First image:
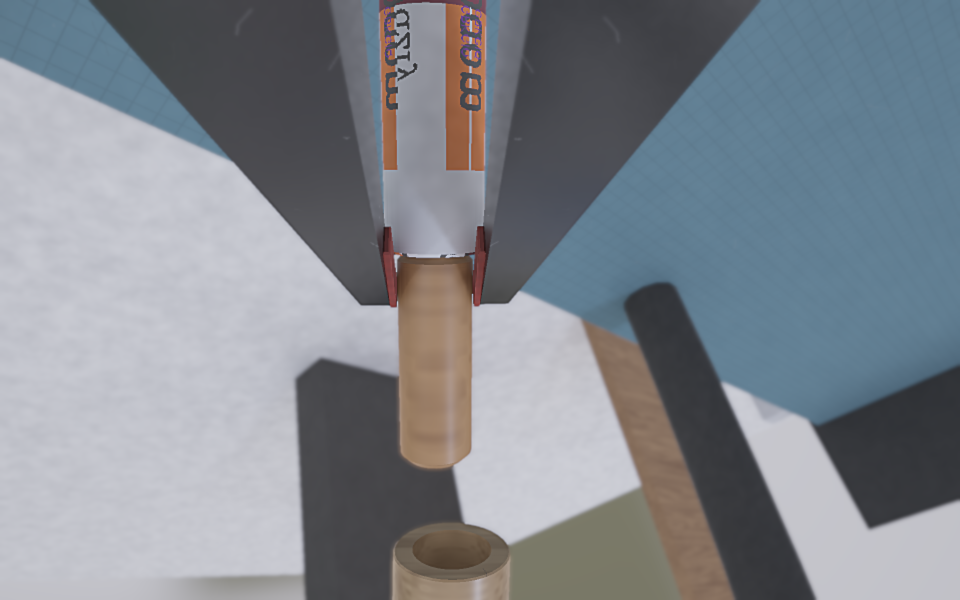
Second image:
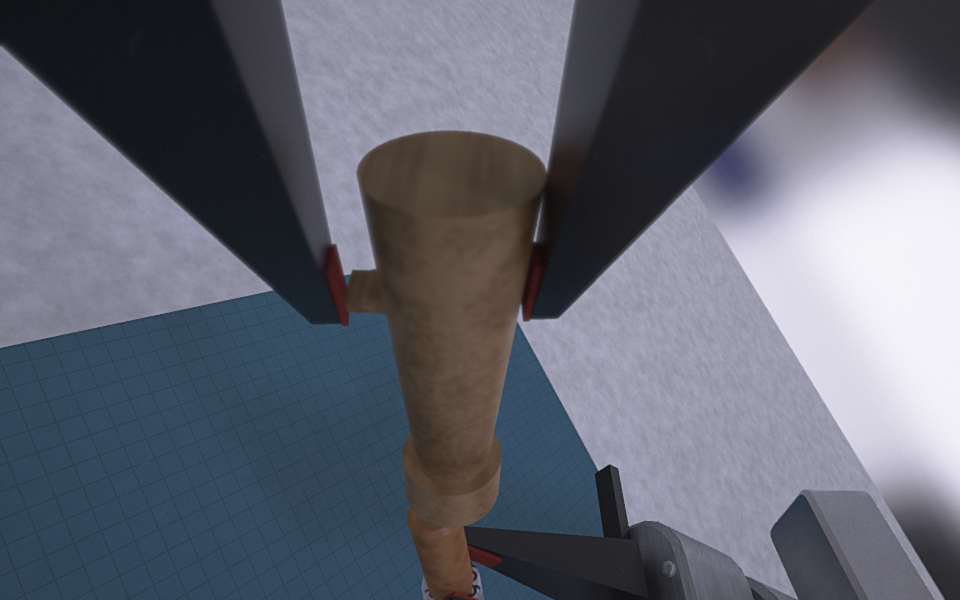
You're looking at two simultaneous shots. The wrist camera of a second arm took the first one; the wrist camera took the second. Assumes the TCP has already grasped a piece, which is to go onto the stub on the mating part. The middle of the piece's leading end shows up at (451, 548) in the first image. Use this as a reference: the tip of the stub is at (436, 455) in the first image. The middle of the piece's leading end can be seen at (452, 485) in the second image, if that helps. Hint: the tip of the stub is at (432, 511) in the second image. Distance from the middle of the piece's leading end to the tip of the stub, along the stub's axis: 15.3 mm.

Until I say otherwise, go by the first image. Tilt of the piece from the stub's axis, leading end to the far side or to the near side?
far side

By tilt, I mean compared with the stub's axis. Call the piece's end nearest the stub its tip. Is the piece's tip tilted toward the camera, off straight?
No.

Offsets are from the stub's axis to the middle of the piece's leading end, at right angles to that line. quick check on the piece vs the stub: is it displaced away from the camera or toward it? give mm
toward the camera, 7 mm

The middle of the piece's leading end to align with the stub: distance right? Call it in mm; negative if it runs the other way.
-3

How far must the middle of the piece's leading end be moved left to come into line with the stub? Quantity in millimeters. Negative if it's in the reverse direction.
3
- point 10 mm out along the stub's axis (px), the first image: (436, 502)
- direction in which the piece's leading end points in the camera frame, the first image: [0.03, -1.00, -0.09]
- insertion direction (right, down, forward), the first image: [0.01, -0.98, -0.21]
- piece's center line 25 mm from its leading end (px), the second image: (452, 413)
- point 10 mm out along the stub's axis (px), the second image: (427, 488)
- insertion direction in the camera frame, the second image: [0.09, 0.76, 0.64]
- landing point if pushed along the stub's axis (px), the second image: (459, 520)
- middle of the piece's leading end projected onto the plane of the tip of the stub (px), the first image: (451, 472)
